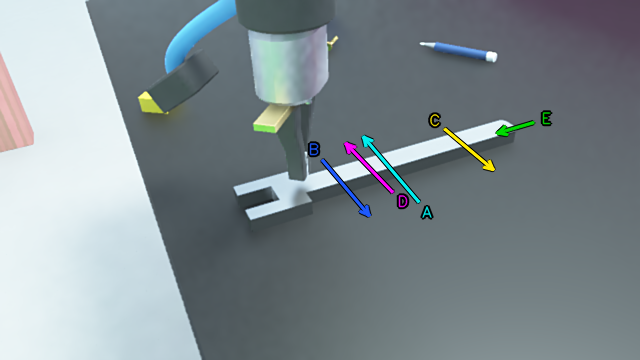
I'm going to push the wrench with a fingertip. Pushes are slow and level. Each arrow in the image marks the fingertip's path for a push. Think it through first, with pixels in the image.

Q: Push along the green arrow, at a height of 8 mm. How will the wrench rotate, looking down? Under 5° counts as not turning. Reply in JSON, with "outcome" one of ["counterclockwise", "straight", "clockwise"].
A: Center of mass: (375, 170)
Path: (533, 122) to (498, 132)
The line of the push goes through the center of mass.
That leaves almost no lever to turn it.
Answer: {"outcome": "straight"}
